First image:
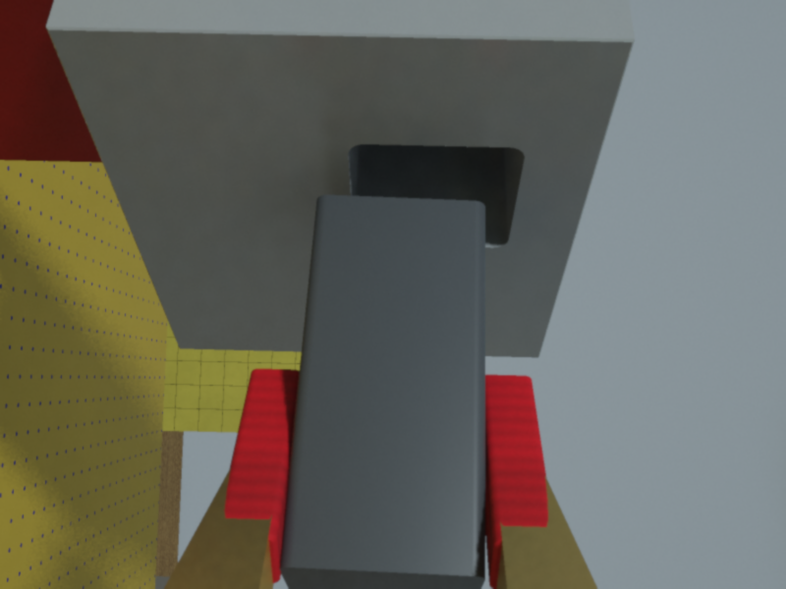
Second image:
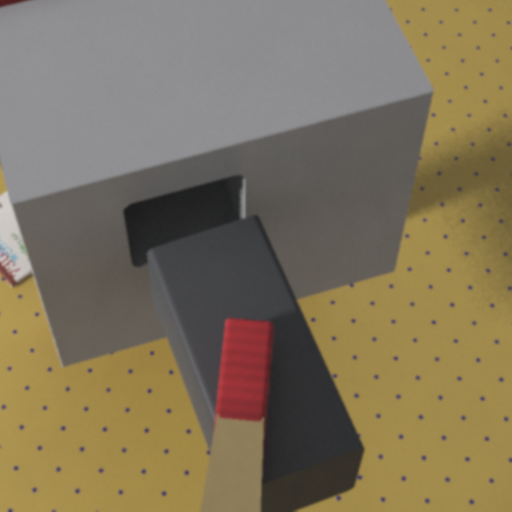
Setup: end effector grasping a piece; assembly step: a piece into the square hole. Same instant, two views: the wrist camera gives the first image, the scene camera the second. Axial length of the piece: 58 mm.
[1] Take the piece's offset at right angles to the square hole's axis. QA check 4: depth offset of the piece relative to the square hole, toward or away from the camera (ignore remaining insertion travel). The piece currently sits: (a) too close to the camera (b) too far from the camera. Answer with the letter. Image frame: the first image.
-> b
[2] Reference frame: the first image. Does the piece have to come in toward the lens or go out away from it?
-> in
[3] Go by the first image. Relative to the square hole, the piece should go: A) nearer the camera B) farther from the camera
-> A
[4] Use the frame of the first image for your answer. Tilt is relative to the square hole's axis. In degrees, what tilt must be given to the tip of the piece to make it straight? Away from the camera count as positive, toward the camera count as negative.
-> +3°
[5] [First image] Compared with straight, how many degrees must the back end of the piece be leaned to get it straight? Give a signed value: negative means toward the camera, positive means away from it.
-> -3°
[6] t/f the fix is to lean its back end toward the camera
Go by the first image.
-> true
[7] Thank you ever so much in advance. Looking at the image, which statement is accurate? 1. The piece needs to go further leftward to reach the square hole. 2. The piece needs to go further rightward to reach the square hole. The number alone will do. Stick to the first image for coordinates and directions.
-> 2
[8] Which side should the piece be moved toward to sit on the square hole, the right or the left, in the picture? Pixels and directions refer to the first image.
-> right
